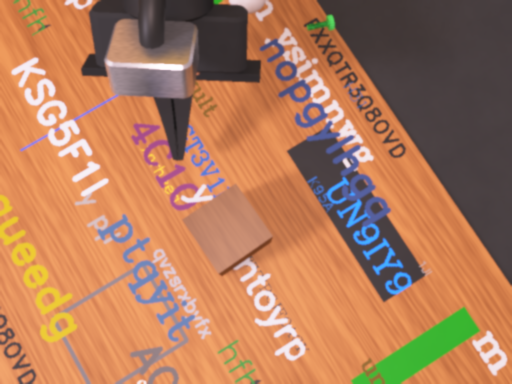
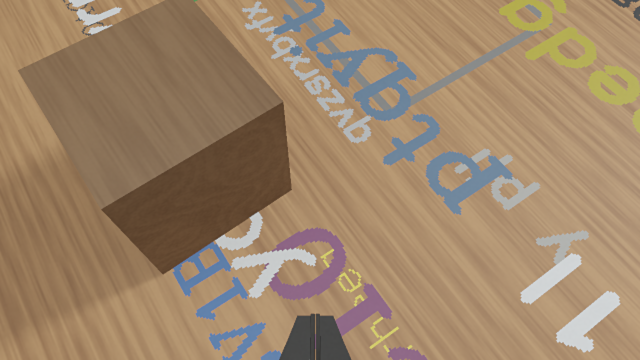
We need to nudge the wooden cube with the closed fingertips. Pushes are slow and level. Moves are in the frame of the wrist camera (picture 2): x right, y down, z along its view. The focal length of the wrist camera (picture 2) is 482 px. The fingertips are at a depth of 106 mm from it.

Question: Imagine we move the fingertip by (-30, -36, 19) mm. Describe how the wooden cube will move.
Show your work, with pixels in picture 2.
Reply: The push goes from (315, 332) to (198, 169).
In picture 2, it goes mostly up.
The center of mass is at (173, 138). Projected to the push's height, it's at (168, 128).
The push's line passes through the center of mass.
Pushing up, through the center of mass, slides it with almost no turn.
Answer: It slides along with almost no turn.
